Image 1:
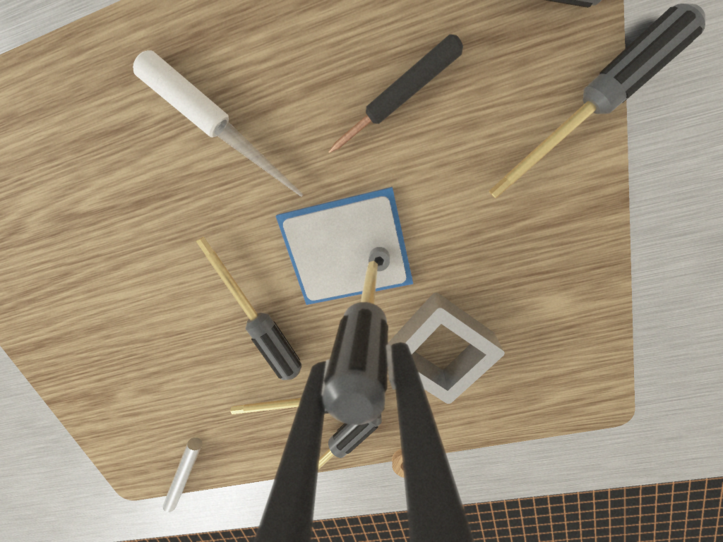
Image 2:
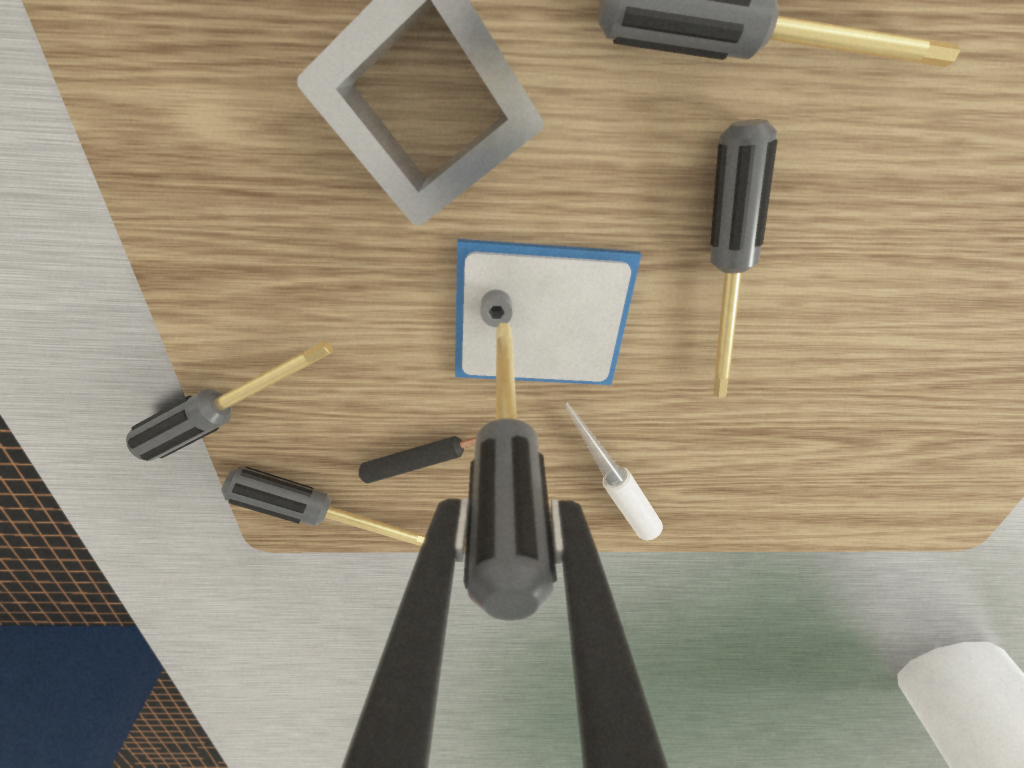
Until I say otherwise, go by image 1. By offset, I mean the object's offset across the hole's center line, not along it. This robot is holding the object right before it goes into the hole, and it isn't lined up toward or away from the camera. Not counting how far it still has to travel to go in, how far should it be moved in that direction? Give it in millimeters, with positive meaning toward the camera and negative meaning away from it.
-0.8 mm

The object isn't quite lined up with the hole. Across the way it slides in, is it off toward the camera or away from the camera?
toward

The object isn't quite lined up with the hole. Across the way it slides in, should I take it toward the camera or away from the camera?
away

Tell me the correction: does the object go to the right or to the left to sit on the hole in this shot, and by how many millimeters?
To the right, 3.2 millimeters

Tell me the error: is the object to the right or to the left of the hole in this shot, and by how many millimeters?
To the left, 3.2 millimeters
